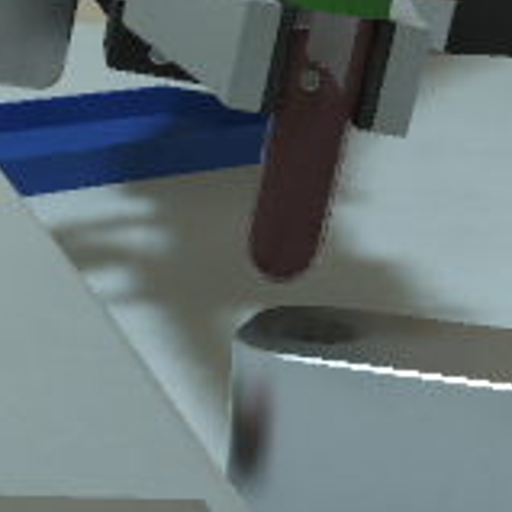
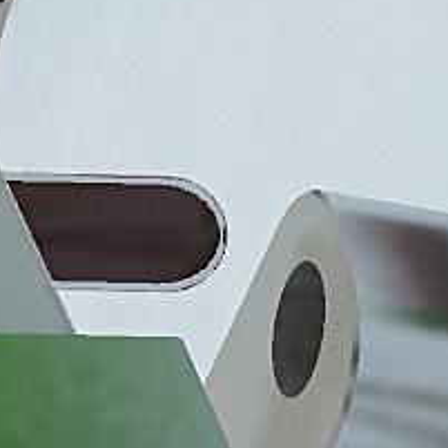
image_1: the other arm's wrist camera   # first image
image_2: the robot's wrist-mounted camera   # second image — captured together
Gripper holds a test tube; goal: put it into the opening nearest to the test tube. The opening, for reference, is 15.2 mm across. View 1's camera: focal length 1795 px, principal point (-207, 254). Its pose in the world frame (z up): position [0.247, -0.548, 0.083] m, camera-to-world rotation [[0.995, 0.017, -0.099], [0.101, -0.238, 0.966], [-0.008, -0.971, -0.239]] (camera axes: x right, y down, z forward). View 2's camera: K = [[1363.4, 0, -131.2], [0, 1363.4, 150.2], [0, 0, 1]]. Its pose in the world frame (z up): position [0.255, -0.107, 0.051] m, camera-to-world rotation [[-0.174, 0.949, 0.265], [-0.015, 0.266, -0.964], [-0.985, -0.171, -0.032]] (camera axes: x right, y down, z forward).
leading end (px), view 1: (274, 281)
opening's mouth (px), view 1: (317, 331)
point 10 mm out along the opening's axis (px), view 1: (321, 274)
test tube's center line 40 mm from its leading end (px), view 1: (328, 46)
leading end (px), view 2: (225, 235)
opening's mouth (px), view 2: (297, 329)
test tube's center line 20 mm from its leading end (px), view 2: (44, 231)
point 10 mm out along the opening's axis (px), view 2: (209, 313)
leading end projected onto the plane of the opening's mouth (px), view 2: (308, 249)
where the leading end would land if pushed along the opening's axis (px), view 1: (271, 335)
